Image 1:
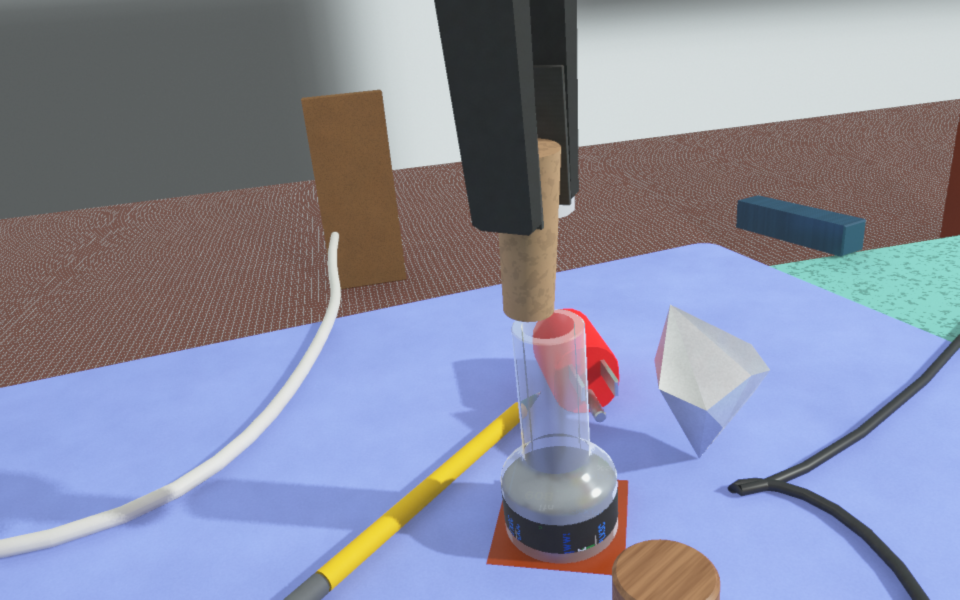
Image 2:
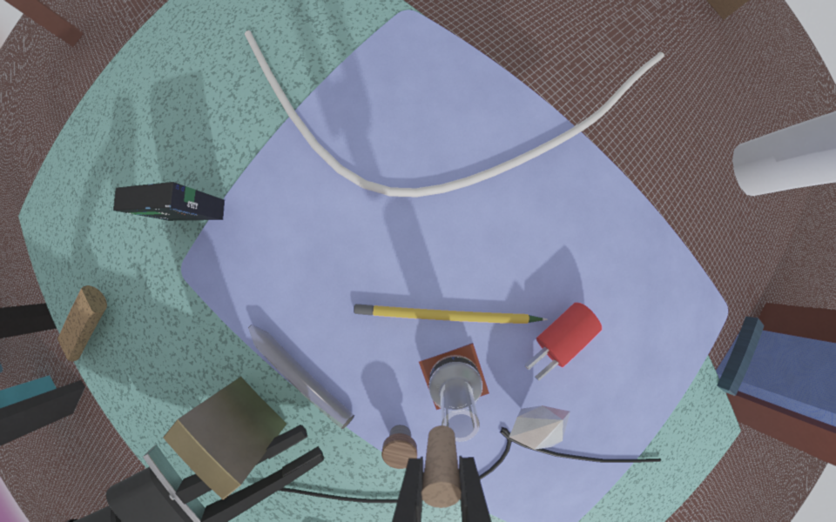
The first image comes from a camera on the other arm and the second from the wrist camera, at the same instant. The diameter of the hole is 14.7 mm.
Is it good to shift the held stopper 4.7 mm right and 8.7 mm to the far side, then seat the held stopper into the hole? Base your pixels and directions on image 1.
Not yet. Tilt the held stopper's rear end 3.7° left and 2.3° to the far side, pivoting on its tip. Then make that move, and guide it straight in.
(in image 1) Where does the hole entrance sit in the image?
(547, 325)
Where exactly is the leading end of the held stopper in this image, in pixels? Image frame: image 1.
(528, 309)
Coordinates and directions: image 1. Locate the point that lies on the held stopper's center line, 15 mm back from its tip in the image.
(528, 256)
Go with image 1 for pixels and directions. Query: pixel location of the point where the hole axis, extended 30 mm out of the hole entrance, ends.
(540, 222)
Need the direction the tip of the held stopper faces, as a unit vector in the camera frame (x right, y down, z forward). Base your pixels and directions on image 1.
[0.04, 0.87, 0.49]
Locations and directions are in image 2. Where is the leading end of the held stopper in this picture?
(441, 436)
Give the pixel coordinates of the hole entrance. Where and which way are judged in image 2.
(460, 426)
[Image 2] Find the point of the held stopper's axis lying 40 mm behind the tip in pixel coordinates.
(441, 491)
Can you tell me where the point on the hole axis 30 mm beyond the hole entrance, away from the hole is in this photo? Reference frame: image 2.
(464, 458)
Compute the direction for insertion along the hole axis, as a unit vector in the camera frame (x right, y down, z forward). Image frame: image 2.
[0.05, -0.01, 1.00]
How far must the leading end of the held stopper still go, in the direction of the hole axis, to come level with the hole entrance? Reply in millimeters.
10.1 mm
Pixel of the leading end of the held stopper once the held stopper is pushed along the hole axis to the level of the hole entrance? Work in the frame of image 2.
(441, 426)
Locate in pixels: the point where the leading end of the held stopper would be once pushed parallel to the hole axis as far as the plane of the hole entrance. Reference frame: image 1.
(531, 342)
